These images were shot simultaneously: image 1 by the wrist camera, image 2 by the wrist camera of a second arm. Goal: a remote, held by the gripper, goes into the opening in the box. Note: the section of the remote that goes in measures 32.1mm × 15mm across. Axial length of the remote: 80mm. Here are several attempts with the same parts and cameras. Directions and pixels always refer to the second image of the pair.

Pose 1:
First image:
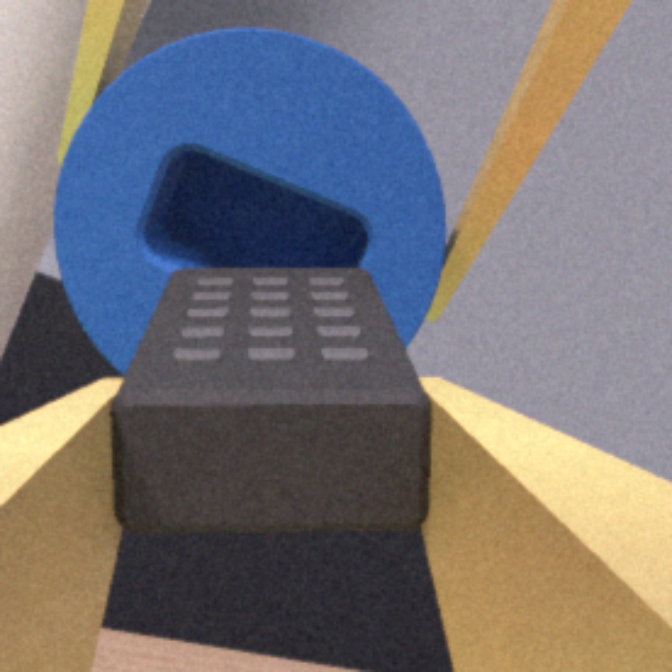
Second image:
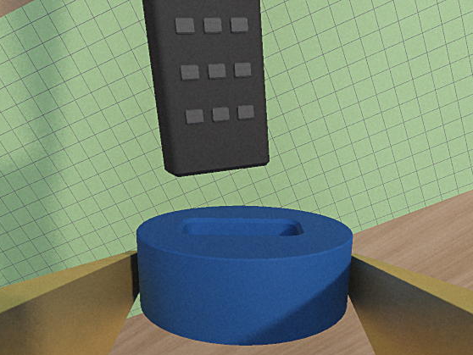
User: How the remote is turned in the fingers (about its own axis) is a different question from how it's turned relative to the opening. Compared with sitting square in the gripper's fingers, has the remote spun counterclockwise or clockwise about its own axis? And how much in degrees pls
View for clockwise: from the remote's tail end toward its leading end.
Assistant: 0°
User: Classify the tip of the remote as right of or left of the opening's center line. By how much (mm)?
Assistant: 7.4 mm left
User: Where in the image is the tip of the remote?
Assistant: (217, 169)
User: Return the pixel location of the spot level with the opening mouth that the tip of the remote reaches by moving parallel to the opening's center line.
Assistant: (217, 220)

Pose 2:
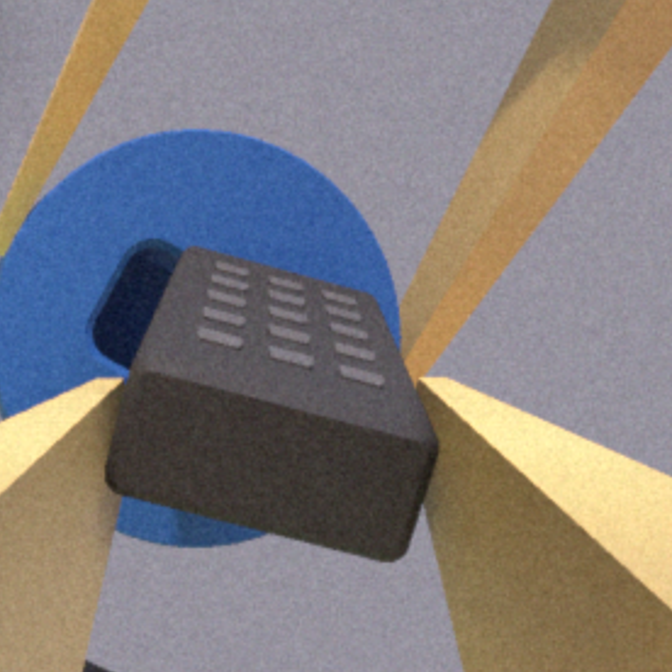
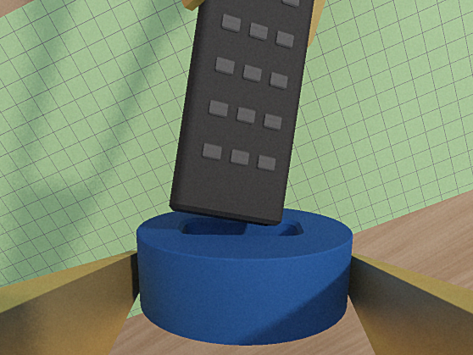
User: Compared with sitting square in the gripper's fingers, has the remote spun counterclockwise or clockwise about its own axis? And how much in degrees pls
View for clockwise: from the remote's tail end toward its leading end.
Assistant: 16° clockwise
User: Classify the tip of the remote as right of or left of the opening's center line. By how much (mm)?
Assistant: 5.0 mm left
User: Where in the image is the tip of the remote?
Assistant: (224, 218)
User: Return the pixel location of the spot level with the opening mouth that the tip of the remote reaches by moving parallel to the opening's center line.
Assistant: (224, 232)
